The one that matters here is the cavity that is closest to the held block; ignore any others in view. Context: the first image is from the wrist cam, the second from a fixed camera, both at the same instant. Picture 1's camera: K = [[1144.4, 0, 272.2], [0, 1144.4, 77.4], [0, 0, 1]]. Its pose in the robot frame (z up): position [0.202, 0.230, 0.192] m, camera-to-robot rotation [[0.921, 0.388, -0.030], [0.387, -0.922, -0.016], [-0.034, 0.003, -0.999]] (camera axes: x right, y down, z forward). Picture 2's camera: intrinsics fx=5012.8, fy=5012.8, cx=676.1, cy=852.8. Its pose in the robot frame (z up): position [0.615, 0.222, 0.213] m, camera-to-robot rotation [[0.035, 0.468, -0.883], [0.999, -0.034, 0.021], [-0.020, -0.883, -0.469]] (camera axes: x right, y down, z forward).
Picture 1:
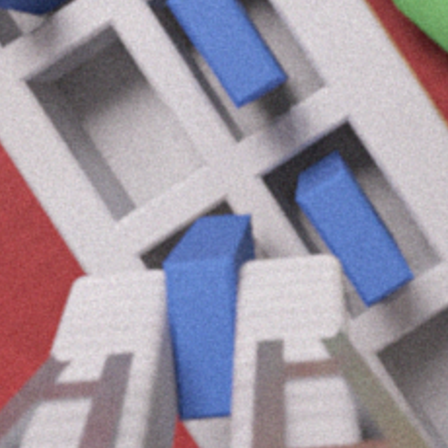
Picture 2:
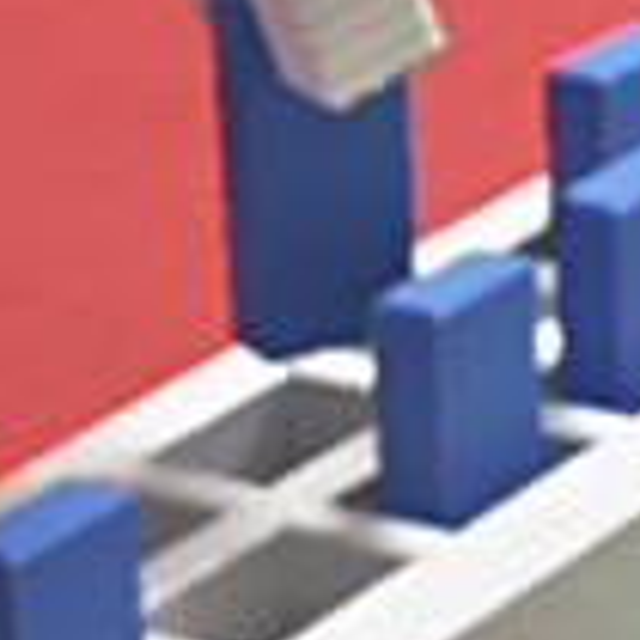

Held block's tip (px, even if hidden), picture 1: (231, 274)
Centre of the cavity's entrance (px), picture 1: (228, 300)
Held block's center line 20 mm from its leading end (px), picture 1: (218, 306)
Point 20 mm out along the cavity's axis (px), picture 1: (215, 333)
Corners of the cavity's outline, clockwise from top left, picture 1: (137, 257), (225, 199), (319, 343), (230, 400)
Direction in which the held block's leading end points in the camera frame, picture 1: [0.03, 0.00, 1.00]
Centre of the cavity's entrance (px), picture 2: (277, 424)
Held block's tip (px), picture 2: (326, 342)
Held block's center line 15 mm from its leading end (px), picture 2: (317, 181)
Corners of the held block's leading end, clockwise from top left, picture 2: (241, 348), (382, 316), (411, 335), (268, 368)
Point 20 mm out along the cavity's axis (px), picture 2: (264, 211)
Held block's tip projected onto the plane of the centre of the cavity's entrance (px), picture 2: (330, 418)
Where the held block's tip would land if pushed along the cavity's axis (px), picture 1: (235, 265)
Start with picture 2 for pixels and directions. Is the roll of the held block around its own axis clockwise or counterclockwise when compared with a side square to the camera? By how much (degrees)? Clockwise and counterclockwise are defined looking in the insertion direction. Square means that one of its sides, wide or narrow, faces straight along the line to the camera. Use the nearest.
Counterclockwise, 26°
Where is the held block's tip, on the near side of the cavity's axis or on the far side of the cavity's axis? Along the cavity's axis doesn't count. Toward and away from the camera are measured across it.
Far side
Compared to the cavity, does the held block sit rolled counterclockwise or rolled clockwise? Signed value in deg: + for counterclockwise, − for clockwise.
-28
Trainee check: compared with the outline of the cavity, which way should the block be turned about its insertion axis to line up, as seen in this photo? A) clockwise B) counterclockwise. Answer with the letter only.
B
